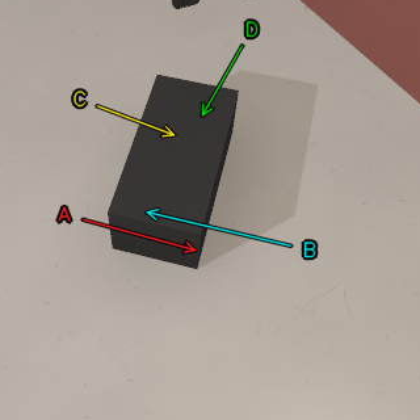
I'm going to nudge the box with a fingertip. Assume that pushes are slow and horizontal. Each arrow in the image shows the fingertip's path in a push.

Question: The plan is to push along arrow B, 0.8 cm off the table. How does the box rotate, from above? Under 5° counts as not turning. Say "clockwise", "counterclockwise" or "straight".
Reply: clockwise
